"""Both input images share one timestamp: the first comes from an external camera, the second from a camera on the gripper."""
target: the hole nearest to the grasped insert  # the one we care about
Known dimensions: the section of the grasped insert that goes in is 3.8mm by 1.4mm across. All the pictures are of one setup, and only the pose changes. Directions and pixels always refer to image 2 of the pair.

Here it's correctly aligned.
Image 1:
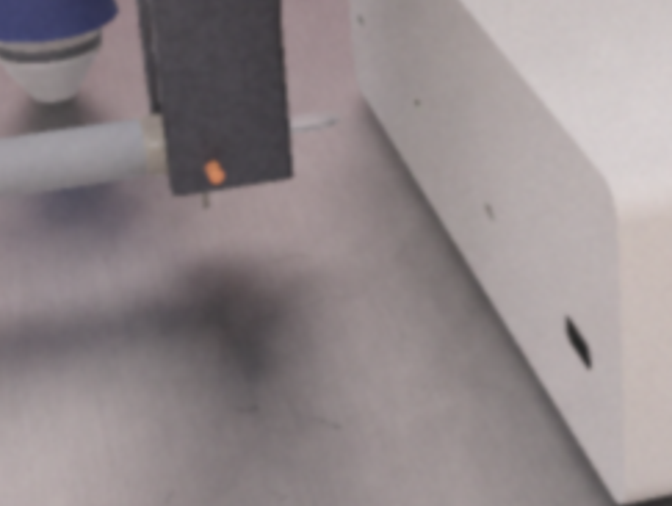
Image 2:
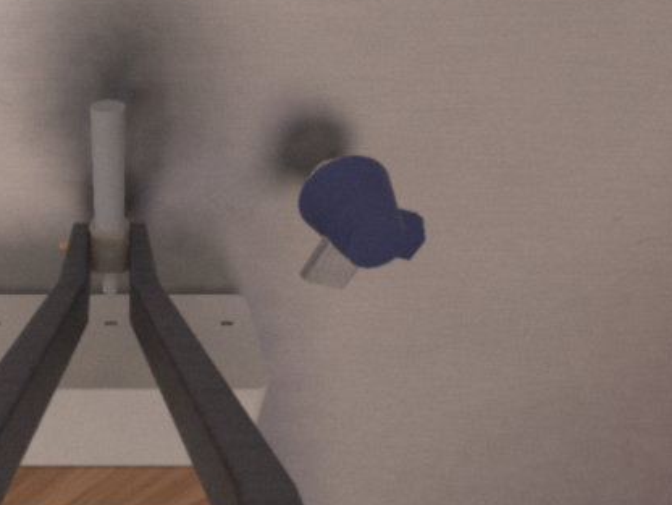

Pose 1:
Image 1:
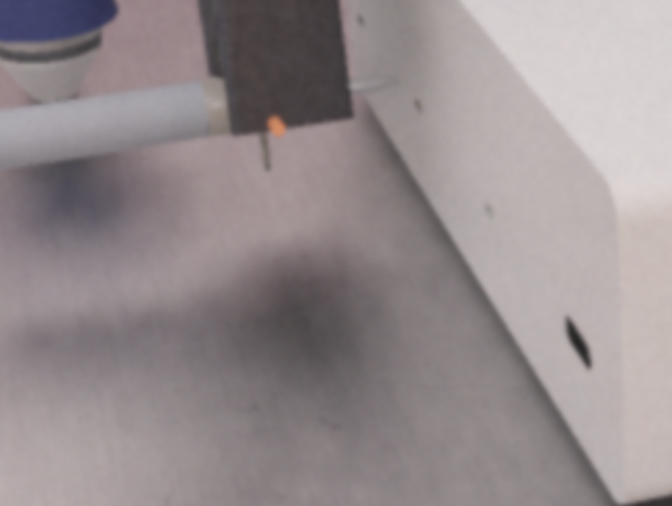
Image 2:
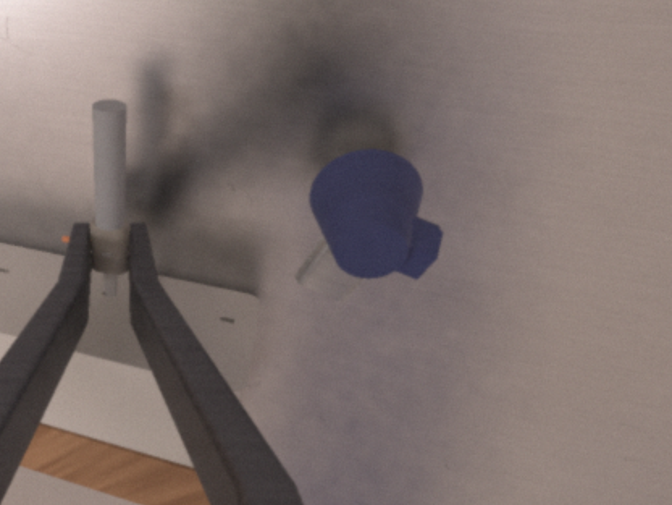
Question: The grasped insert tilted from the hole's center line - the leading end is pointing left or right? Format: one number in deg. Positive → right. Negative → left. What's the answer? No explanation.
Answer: 0
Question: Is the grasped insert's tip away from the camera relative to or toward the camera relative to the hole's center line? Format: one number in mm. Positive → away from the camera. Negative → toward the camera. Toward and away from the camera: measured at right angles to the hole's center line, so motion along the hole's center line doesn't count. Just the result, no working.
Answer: -3.8
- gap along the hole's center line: 2.1 mm

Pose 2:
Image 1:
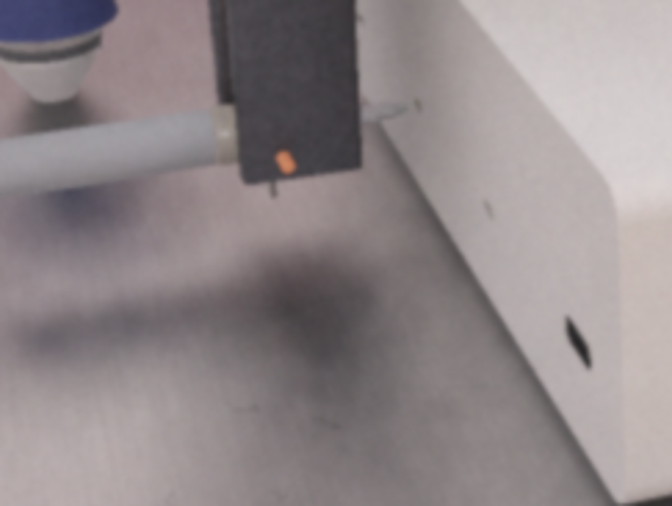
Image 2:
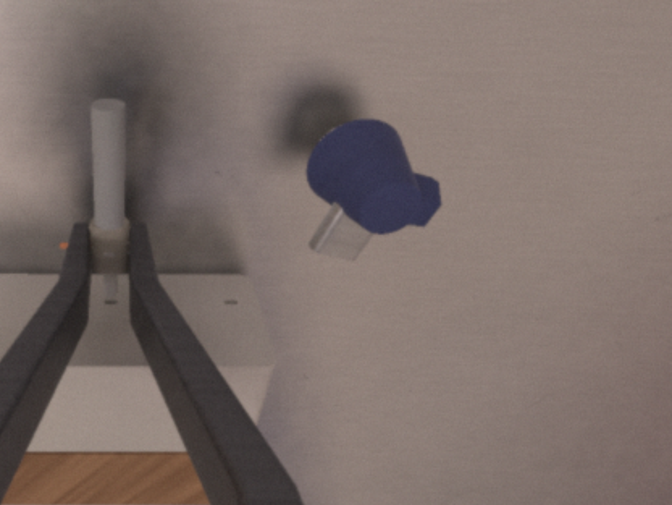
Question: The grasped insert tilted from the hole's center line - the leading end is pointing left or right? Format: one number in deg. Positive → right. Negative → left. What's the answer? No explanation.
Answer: 0
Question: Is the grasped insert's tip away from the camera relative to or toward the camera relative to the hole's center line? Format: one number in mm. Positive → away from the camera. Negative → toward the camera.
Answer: 0.0
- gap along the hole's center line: 1.7 mm

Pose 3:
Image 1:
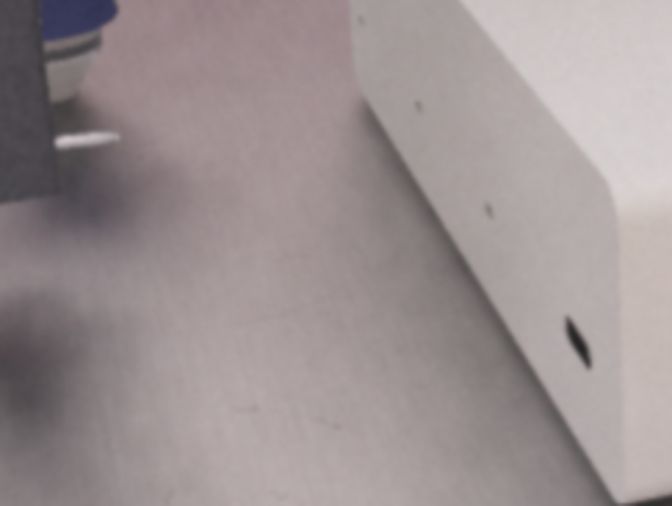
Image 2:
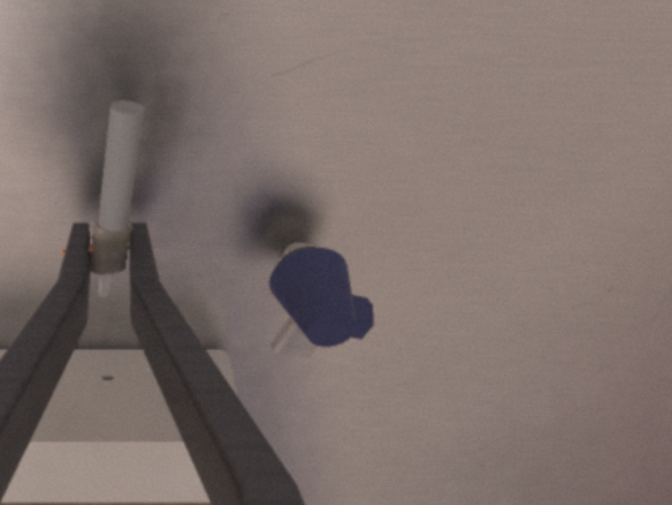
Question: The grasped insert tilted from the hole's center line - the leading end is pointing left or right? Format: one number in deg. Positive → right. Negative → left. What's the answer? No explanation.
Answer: -6
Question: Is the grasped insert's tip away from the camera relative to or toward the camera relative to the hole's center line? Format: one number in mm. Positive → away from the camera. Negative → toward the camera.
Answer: -2.2
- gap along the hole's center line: 39.1 mm

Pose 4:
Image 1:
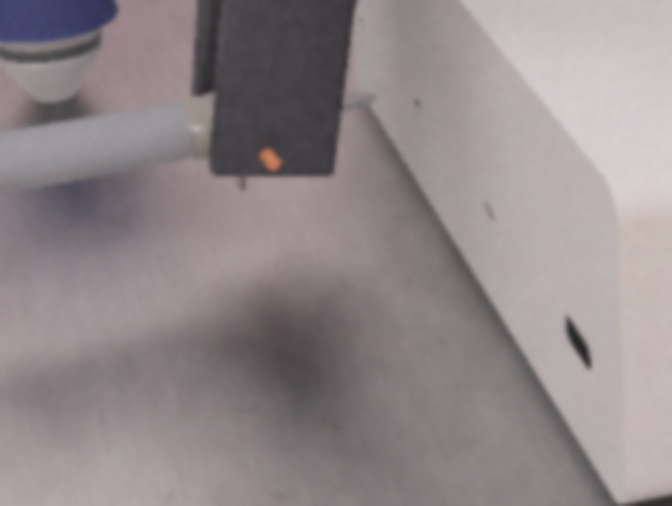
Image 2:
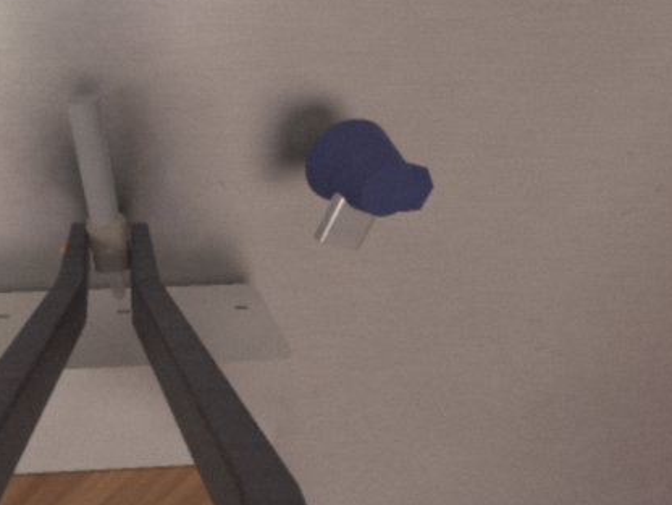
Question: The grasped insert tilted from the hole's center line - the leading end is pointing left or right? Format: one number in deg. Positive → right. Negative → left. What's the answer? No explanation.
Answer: +8
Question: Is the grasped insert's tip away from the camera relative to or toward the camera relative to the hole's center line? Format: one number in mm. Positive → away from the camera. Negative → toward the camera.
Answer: -2.7
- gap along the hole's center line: 6.0 mm

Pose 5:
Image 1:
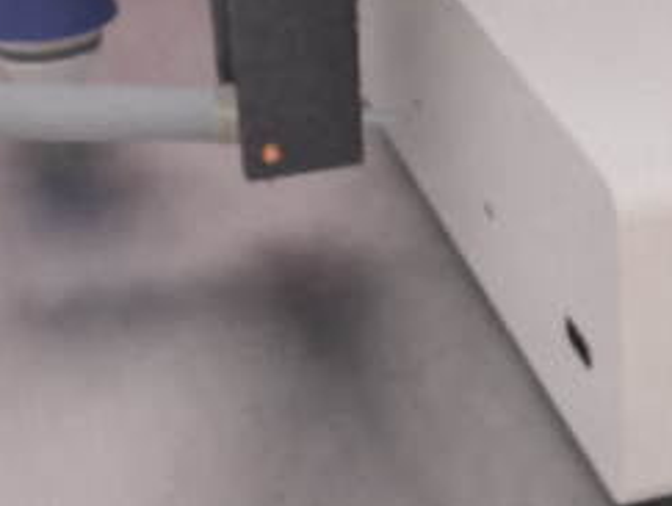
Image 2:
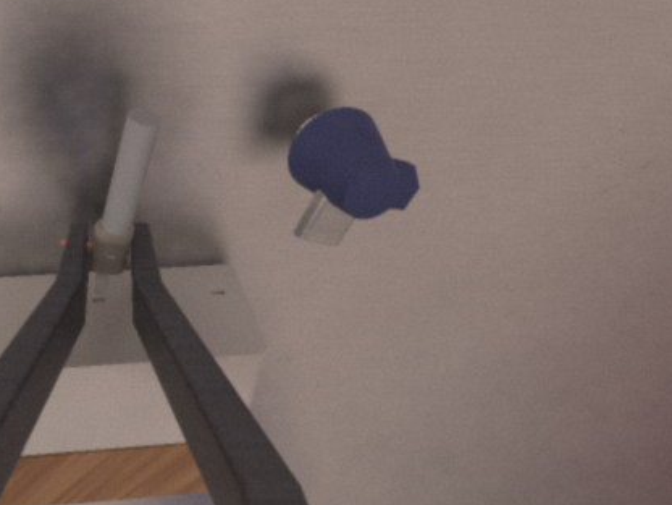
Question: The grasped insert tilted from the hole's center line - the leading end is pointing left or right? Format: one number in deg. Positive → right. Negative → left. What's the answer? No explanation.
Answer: -11
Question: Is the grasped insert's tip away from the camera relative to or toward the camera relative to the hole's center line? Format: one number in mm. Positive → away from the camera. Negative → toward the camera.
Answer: +1.5
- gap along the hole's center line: 1.0 mm
